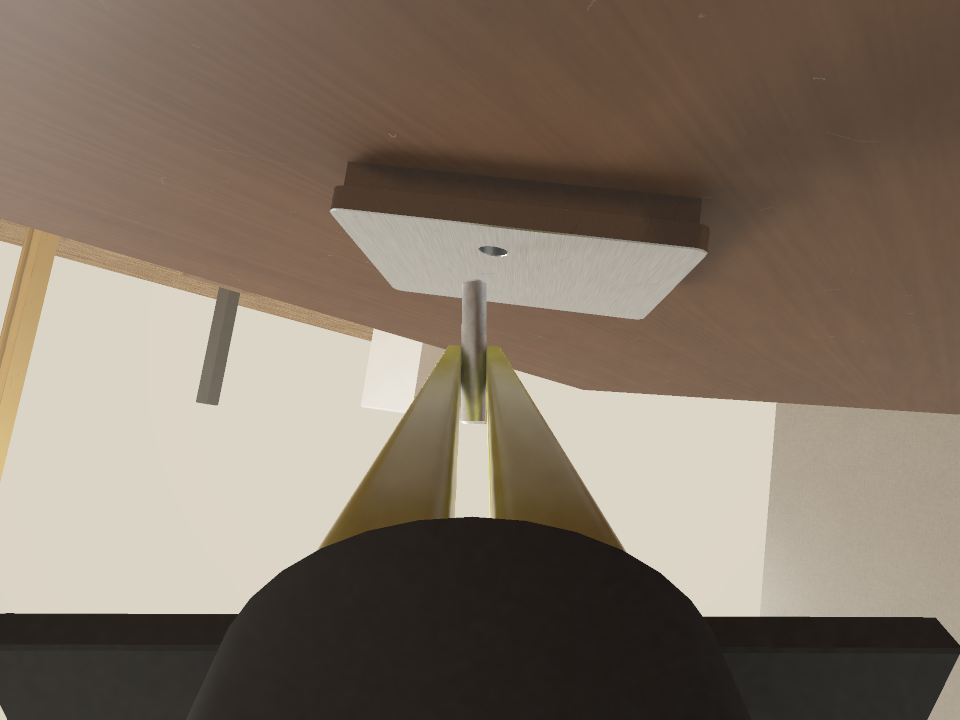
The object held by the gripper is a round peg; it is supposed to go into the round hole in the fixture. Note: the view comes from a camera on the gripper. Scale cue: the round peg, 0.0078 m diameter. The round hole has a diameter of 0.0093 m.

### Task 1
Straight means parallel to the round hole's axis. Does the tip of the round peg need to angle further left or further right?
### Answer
Further right
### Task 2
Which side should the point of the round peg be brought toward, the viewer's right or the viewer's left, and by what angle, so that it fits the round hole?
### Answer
The viewer's right, 7.6°
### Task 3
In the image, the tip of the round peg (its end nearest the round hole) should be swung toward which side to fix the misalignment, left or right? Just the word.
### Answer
right
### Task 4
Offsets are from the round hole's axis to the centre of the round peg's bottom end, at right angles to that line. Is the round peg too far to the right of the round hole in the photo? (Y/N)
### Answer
N
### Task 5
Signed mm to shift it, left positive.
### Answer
-4.5 mm
